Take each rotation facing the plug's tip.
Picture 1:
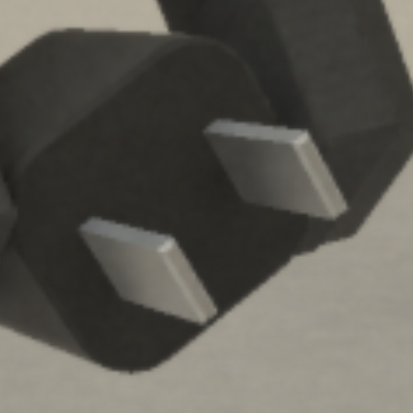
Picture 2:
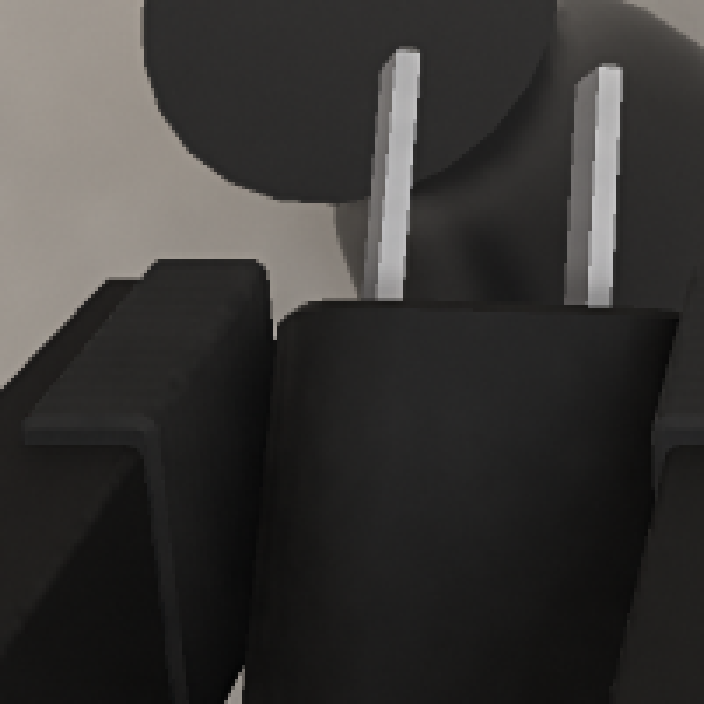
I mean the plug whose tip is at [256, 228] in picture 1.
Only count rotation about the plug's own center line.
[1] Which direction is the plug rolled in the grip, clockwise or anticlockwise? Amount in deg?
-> Anticlockwise, 22.9°
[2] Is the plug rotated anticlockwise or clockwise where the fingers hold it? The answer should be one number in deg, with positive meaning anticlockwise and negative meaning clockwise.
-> 22.9
